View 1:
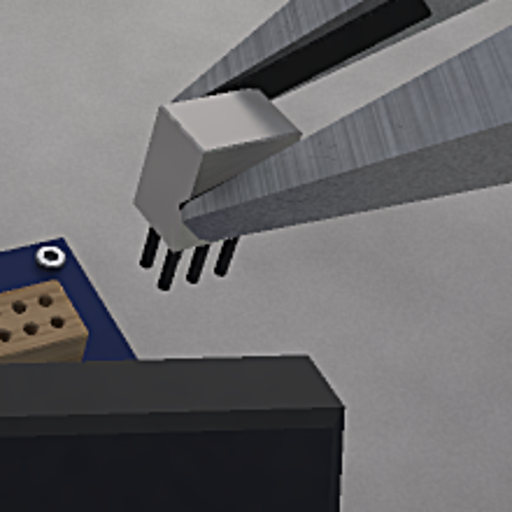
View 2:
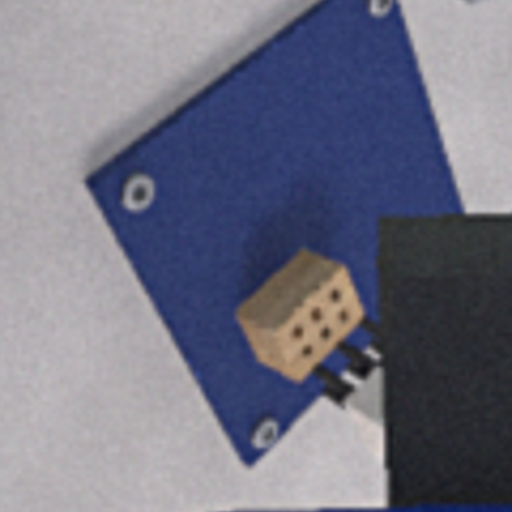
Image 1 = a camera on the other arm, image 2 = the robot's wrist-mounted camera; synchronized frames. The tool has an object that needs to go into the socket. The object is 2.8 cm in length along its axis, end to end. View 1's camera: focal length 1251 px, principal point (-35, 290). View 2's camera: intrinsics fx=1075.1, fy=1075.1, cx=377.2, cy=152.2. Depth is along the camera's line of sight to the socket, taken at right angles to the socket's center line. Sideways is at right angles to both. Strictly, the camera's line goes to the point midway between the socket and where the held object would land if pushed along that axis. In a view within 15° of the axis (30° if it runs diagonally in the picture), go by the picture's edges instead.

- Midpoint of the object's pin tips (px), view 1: (183, 268)
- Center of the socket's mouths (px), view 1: (25, 317)
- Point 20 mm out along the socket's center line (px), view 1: (40, 236)
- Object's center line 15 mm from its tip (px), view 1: (207, 191)
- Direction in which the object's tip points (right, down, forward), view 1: [-0.11, 0.72, 0.69]
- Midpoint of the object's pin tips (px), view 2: (345, 356)
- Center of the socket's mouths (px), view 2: (322, 323)
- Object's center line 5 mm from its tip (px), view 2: (368, 370)
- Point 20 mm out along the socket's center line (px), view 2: (402, 361)
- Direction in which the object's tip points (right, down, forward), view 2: [-0.69, -0.29, 0.66]
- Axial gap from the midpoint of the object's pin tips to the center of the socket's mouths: 28 mm
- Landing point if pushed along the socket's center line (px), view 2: (229, 299)
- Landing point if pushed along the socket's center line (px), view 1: (147, 380)
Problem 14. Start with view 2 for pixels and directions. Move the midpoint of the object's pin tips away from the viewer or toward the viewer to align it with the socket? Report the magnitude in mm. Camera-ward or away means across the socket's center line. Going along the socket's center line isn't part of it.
24 mm away
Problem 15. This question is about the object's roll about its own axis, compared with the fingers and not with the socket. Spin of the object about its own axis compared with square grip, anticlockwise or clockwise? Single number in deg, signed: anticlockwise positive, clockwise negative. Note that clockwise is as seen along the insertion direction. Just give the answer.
25
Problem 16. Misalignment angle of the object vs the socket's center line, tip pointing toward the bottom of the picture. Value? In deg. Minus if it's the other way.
-4
